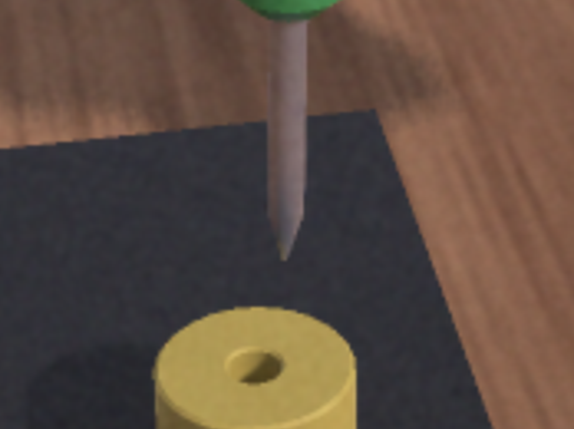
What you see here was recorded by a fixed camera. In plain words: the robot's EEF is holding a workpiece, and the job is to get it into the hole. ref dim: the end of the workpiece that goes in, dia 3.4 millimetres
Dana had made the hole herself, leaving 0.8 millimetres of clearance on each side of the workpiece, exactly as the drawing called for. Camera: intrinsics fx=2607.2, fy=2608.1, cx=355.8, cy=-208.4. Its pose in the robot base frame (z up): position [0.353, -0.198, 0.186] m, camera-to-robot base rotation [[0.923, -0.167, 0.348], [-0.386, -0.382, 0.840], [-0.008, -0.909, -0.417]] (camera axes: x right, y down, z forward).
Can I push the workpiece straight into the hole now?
No. Move the workpiece 0.0030 m left and 0.0006 m to the far side. Then slide it straight in.
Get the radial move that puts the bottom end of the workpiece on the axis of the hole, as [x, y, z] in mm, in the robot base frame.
[-2.6, 1.6, 0.0]
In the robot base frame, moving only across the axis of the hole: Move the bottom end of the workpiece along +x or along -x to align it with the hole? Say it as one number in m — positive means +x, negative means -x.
-0.0026
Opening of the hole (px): (254, 364)
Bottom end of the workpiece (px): (284, 259)
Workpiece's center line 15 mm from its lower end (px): (286, 116)
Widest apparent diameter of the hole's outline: 54 px
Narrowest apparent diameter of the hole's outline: 33 px
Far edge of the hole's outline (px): (254, 348)
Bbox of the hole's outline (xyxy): [227, 348, 281, 381]
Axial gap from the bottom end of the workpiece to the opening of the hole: 0.0121 m
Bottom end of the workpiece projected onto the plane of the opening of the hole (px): (286, 367)
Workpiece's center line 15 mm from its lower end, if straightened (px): (281, 118)
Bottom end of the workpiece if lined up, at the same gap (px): (251, 256)
